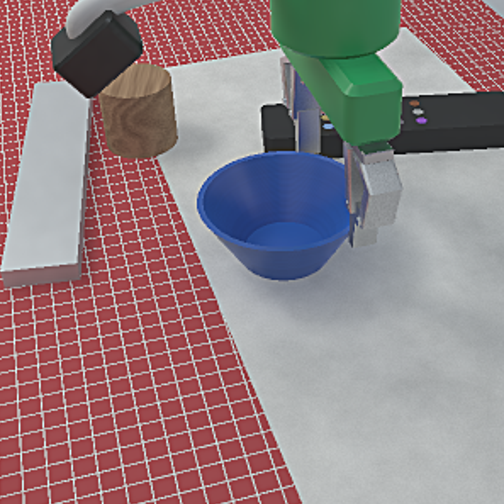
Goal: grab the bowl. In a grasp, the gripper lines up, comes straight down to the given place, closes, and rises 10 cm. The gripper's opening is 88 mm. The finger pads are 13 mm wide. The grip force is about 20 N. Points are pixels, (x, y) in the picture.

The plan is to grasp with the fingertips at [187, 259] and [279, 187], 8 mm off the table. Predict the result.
It slips out as the fingers close.
